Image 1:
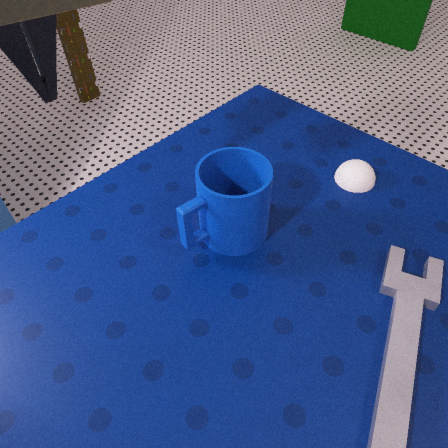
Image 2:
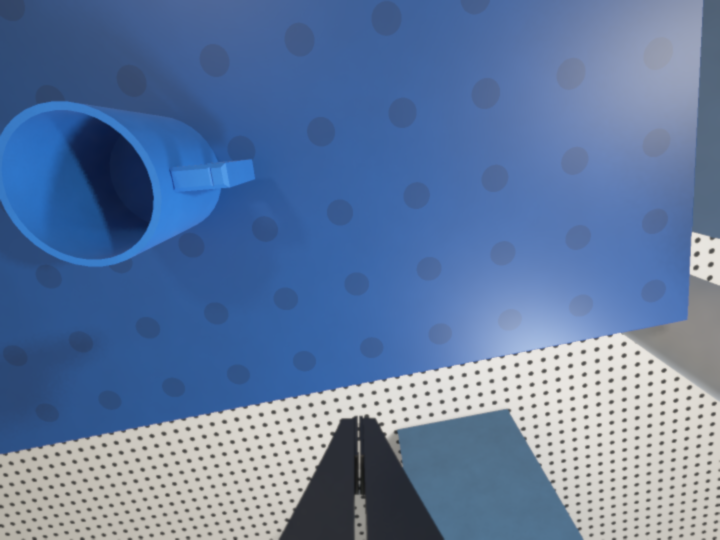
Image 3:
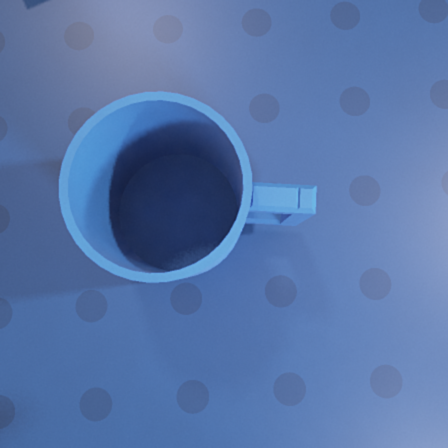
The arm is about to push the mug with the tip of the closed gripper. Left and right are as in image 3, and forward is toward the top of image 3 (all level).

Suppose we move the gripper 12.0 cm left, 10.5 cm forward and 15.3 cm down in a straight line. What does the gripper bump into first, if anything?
The mug
